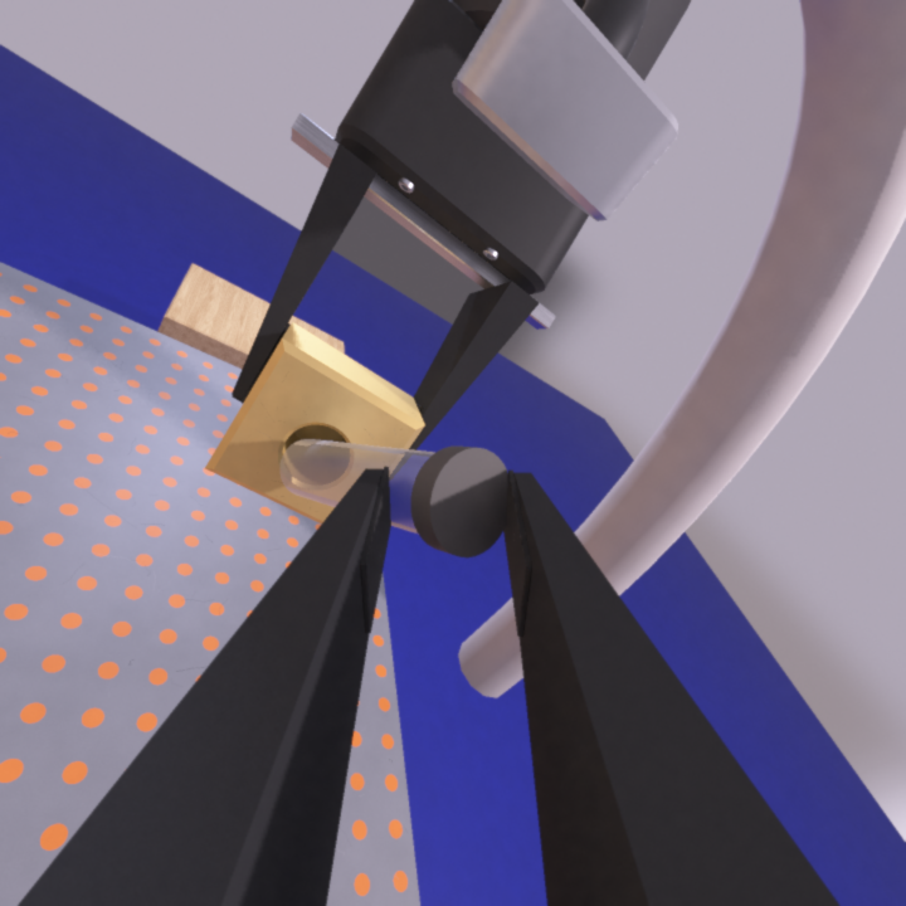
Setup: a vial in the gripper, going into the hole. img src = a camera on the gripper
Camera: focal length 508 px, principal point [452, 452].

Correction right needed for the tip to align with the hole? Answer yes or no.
yes

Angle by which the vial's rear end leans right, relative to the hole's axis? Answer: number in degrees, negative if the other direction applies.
25

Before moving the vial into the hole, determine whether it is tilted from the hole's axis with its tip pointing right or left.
left

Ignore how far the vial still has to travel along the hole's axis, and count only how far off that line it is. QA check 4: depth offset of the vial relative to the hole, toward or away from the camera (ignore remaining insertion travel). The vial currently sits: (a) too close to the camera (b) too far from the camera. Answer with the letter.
b

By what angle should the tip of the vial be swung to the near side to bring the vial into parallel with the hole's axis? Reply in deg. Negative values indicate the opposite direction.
22
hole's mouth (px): [316, 457]
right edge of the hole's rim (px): [349, 461]
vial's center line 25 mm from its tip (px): [347, 476]
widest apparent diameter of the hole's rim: 68 px
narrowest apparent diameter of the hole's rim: 60 px
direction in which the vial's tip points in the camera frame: [-0.64, -0.07, 0.76]
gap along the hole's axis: 6.2 mm
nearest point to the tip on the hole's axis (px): [315, 465]
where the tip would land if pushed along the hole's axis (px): [308, 459]
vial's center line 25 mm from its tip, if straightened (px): [300, 507]
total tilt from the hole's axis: 33 degrees
